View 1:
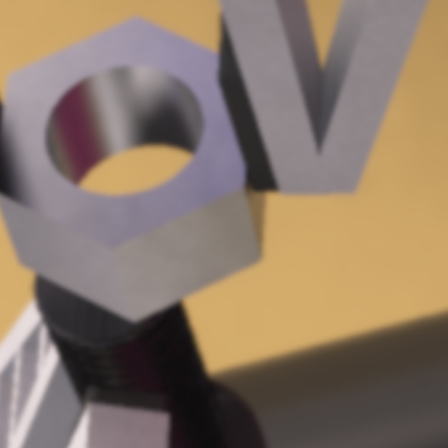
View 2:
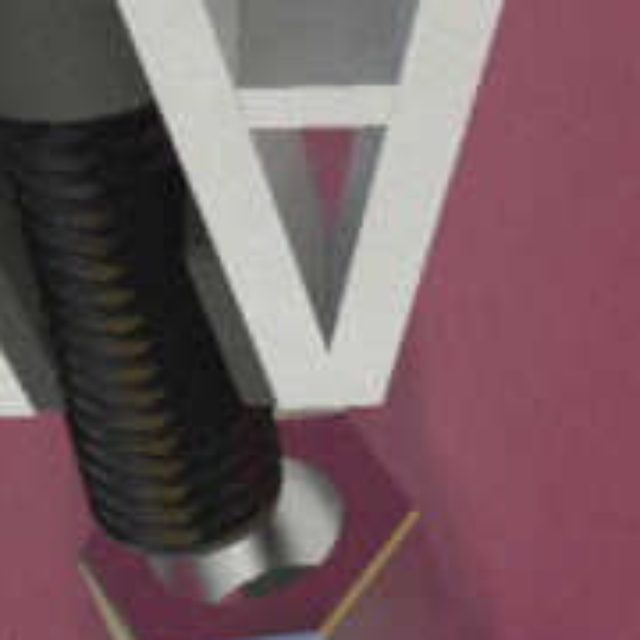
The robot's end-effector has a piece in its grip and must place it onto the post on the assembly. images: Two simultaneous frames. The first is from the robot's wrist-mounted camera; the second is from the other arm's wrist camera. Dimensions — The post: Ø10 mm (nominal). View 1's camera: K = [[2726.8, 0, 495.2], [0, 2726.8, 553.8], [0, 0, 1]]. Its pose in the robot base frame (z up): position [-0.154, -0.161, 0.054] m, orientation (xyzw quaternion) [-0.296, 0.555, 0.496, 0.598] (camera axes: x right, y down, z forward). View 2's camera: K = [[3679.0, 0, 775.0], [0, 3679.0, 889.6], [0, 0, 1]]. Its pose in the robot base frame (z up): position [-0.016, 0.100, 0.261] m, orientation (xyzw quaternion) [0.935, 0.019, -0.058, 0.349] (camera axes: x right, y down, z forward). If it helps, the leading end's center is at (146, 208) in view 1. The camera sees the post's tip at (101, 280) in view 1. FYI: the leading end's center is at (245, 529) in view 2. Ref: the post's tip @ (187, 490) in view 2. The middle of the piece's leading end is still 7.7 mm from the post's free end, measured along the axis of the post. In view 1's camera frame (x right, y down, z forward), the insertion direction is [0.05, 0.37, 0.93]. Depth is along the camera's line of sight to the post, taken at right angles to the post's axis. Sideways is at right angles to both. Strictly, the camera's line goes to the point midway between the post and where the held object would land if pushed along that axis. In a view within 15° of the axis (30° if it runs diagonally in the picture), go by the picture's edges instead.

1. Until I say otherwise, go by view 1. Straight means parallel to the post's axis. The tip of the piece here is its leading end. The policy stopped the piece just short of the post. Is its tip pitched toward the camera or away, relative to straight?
Its tip is pitched toward the camera.
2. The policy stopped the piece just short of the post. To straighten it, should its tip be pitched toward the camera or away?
Its tip should be pitched away from the camera.
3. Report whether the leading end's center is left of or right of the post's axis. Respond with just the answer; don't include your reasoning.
Right
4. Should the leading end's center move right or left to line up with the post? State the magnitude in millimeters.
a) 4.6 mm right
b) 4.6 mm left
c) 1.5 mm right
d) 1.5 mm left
b
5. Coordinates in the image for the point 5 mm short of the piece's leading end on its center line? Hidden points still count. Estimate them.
(133, 162)
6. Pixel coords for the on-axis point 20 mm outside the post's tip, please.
(42, 132)
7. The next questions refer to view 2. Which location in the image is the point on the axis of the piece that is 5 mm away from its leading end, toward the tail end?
(270, 592)
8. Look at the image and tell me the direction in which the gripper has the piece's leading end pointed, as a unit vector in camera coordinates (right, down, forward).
[-0.16, -0.60, -0.79]
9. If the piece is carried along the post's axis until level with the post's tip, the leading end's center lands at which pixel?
(222, 425)
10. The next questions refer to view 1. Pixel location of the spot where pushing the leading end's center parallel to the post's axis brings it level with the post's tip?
(165, 262)
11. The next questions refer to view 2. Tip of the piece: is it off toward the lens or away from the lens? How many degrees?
Away from the lens, 2°
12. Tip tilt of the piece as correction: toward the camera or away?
As correction, the tip should be tilted 2° toward the camera.
